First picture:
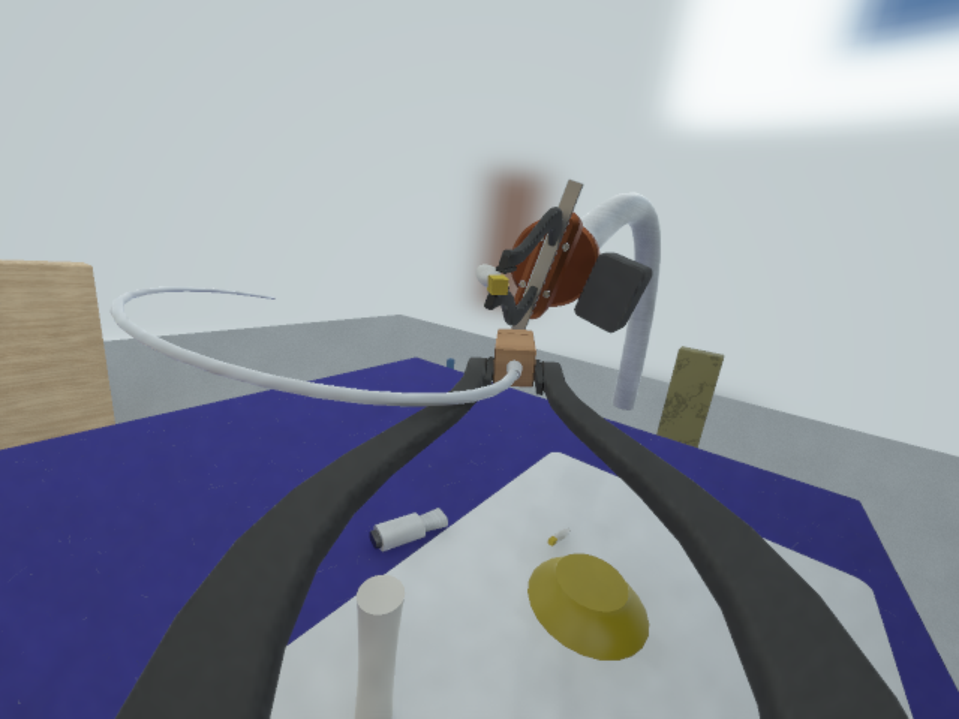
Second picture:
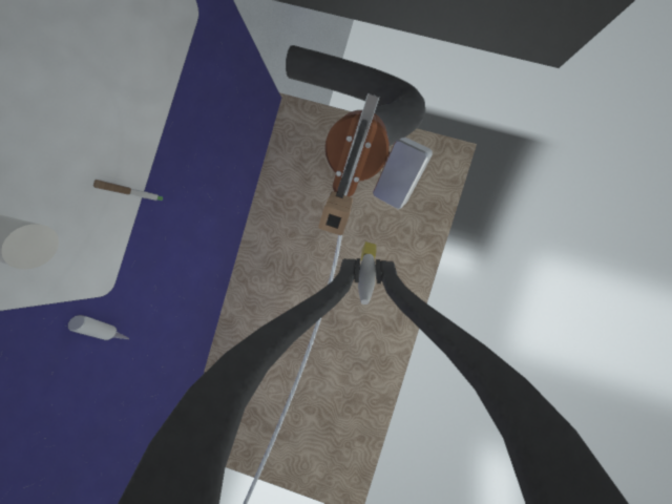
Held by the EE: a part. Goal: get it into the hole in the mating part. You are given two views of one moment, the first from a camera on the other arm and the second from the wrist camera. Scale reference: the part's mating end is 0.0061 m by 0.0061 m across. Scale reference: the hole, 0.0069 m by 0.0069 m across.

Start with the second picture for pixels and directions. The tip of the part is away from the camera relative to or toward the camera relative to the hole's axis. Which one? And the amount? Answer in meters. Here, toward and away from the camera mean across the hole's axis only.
Away, 0.0099 m
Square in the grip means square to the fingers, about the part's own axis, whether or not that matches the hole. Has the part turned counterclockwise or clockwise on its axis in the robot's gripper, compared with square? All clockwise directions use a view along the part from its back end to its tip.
Clockwise
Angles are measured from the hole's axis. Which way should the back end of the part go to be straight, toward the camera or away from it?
Toward the camera, by 17°.
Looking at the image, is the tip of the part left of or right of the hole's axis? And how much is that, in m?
Right, 0.0207 m
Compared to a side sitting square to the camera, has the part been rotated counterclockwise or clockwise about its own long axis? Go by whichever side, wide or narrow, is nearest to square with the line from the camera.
Clockwise
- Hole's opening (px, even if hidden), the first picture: x=514, y=346
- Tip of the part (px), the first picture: x=500, y=287
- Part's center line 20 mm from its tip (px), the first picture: x=488, y=276
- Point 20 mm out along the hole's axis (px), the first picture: x=514, y=332
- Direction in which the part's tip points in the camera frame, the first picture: [0.20, 0.40, -0.89]
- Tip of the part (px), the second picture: x=369, y=246
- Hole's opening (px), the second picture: x=333, y=221
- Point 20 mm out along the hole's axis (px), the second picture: x=327, y=239
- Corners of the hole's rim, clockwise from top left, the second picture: x=329, y=213, x=341, y=217, x=337, y=229, x=325, y=224
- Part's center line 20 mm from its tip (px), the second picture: x=366, y=276
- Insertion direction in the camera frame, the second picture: [0.13, -0.51, 0.85]
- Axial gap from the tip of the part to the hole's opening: 0.0018 m
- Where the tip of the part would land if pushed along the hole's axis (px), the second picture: x=369, y=244
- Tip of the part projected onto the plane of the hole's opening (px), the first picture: x=500, y=288
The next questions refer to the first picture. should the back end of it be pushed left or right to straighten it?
right
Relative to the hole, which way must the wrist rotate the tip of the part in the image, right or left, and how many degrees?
Left, 16 degrees
